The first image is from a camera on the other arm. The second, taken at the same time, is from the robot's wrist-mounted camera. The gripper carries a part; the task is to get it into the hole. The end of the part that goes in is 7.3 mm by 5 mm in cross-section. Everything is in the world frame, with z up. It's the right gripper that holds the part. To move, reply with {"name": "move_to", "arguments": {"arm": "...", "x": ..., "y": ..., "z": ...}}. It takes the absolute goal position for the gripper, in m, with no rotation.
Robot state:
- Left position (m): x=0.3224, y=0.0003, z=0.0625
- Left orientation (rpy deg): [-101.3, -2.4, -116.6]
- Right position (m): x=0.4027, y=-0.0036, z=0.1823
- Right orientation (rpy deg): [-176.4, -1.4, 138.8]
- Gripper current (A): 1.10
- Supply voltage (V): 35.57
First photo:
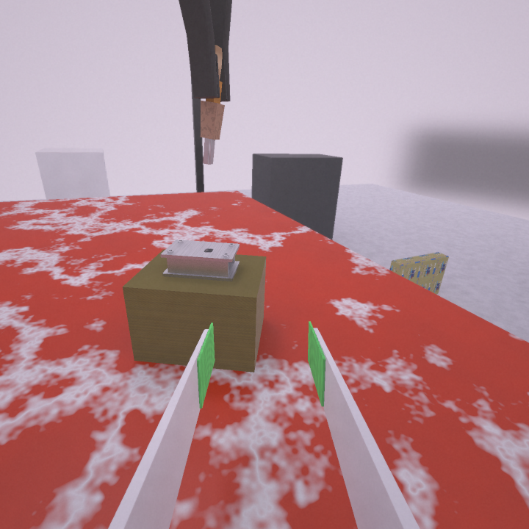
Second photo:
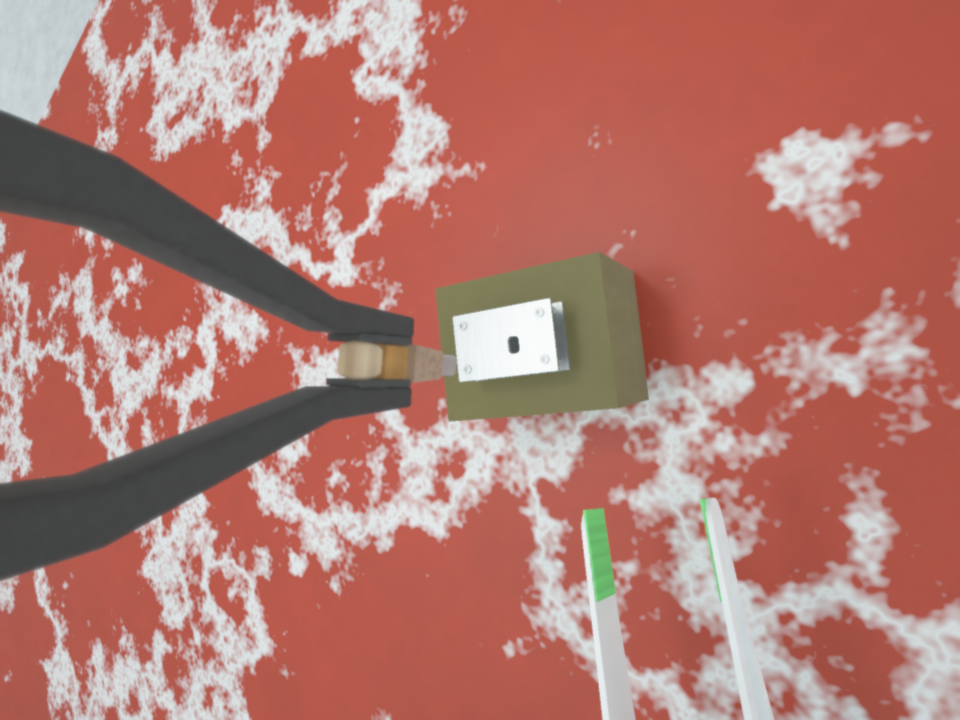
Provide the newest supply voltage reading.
35.57 V
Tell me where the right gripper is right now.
x=0.4027, y=-0.0036, z=0.1823
